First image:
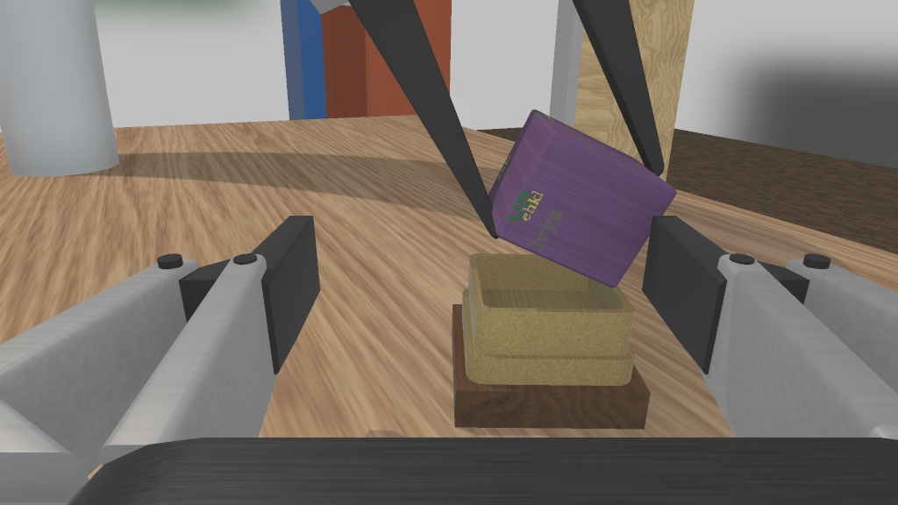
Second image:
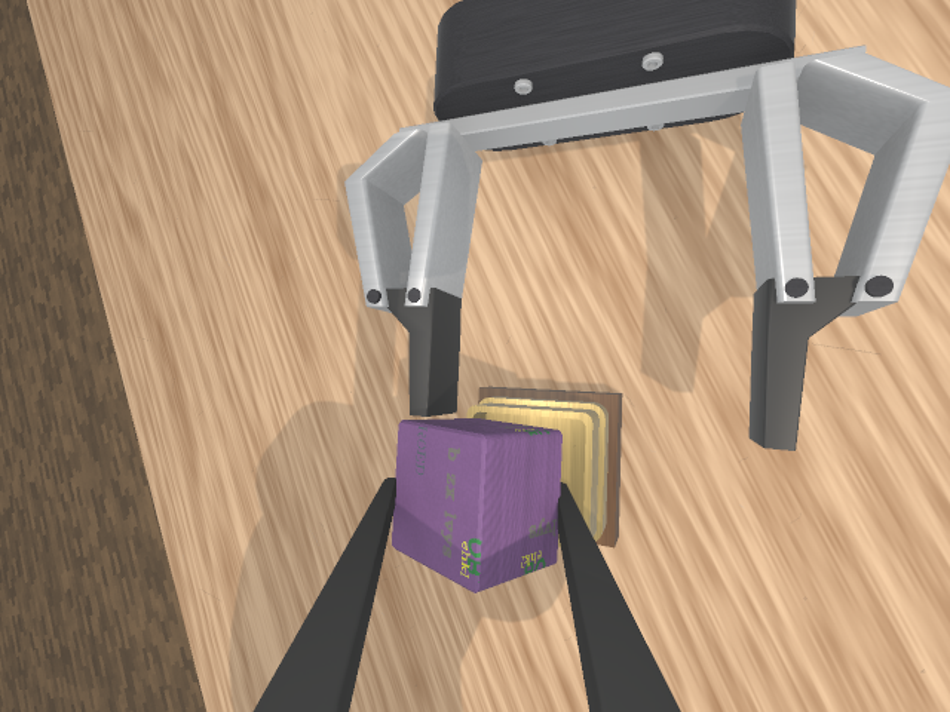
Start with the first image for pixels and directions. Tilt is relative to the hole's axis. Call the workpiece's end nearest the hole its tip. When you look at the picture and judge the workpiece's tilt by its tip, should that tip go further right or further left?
The tip should go further right.

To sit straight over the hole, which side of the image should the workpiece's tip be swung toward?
Right

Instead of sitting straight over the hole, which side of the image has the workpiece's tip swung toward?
Left
